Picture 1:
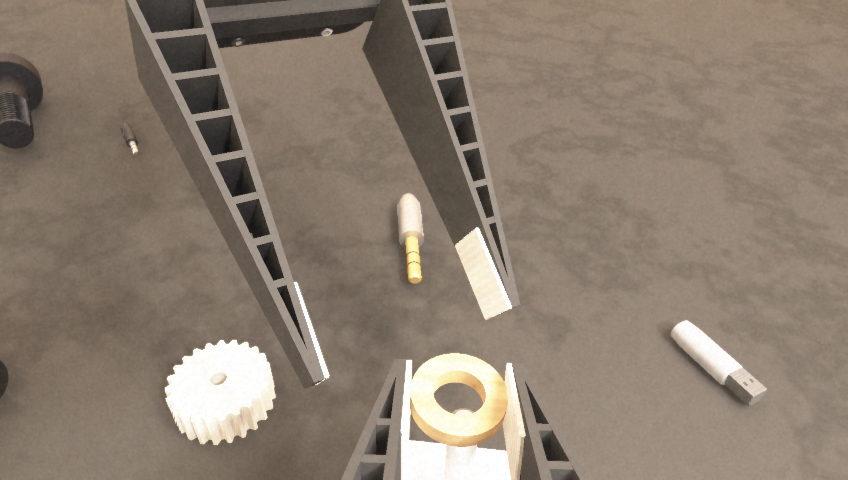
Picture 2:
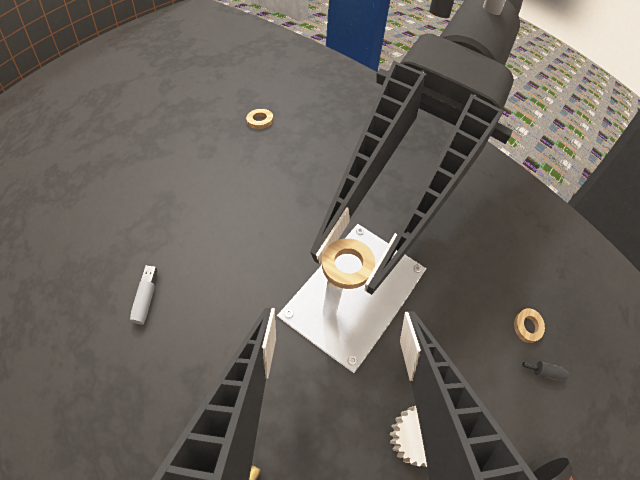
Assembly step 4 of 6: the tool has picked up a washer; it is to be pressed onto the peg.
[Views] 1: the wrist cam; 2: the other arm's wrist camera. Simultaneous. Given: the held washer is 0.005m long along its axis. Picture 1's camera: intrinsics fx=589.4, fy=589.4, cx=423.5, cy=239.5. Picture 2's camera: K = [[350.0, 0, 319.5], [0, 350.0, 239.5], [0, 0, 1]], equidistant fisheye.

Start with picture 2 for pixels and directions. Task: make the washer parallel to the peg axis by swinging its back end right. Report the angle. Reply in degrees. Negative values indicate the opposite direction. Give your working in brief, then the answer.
Lower end at [348, 265]
10 mm back along its center line: [349, 255]
If it were straight, that would be at [350, 255]
The difference has a component of 1.1 px left
At about 2.14 px/mm, that's 1.1 / 2.14 = 0.5 mm
Its back end leans asin(0.5 / 10) = 3° that way, so its lower end points right
Final answer: 3
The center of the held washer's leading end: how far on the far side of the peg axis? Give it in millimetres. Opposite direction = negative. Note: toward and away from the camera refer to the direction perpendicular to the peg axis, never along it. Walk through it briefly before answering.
Picture 2: lower end at [348, 265], peg at [336, 280]
Picture 1: lower end at [457, 403], peg at [464, 418]
Let g be the gap along the axis, d the offset away from picture 2's camera, and s the offset to the right in picture 2
s ≈ 4.0 mm
In picture 2 it looks 8.1 mm out along the axis: 0.44 g + 0.9 d - 0.02 s = 8.1
In picture 1 it looks 3.5 mm out along the axis: 0.56 g - 0.74 d - 0.36 s = 3.5
Solving: g = 12.7 mm, d = 2.9 mm
Final answer: 2.9
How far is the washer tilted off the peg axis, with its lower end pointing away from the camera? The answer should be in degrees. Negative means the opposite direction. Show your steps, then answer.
If it were straight, the washer would be seen about 29° from end-on
It's seen about 30° from end-on
Its back end leans 30 - 29 = 1° away from the camera, so its lower end points towards the camera
Final answer: -1
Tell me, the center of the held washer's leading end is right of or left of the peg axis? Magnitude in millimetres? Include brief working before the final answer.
Lower end at [348, 265], peg at [336, 280]
Gap along the axis ≈ 12.7 mm
Pushed straight on, it lands at [345, 277]
Its miss has a component of 7.7 px right
Scale that way ≈ 1.92 px/mm
Offset = 7.7 / 1.92 = 4.0 mm
Final answer: 4.0 mm right
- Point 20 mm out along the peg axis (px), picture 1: [469, 374]
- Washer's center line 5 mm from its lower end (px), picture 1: [459, 392]
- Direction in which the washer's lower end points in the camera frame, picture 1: [-0.08, 0.77, 0.64]
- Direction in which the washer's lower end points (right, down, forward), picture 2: [-0.01, 0.56, 0.83]
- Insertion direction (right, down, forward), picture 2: [-0.05, 0.53, 0.85]
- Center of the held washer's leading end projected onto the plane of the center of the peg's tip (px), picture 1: [454, 430]
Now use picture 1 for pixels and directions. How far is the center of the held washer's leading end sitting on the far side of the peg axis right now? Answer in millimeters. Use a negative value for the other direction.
-4.3
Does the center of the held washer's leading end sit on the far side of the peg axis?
No
